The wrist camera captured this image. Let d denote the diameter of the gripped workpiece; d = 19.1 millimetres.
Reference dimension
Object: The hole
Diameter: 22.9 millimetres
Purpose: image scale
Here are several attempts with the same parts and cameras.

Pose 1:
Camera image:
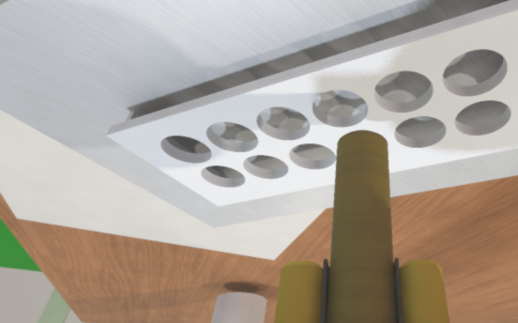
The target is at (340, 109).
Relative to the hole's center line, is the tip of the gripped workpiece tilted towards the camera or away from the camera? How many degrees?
0 degrees
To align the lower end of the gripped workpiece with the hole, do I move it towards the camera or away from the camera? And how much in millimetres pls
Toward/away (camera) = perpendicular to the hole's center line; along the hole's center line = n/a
2 mm away
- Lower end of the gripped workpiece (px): (362, 143)
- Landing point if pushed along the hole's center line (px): (362, 107)

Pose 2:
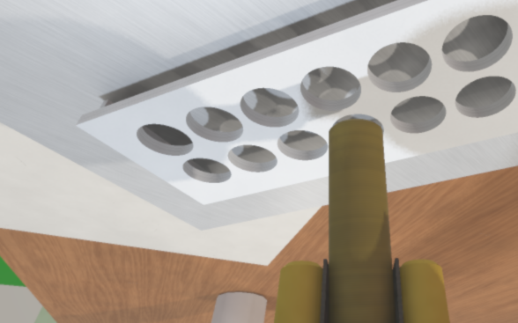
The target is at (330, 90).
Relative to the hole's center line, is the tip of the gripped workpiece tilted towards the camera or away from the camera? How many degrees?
13 degrees towards
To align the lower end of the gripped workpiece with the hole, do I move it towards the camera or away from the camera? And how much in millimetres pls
2 mm towards
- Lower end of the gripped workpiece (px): (355, 130)
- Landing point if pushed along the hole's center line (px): (355, 95)

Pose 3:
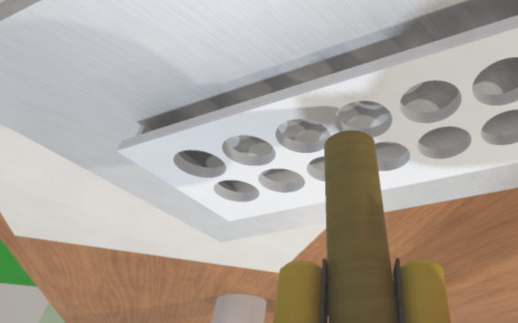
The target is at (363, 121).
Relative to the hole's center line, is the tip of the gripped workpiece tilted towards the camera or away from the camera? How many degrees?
1 degree towards
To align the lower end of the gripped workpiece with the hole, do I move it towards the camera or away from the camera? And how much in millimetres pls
0 mm
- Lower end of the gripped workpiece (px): (349, 143)
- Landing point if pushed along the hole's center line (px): (349, 121)

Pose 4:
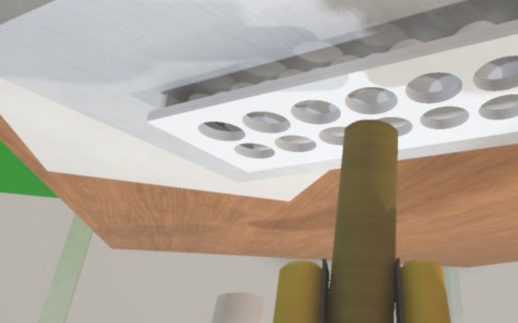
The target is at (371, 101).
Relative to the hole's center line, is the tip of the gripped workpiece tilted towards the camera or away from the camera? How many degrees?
1 degree away
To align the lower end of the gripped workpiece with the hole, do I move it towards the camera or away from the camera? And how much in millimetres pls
19 mm away
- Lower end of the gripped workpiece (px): (371, 130)
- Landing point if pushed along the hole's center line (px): (370, 75)
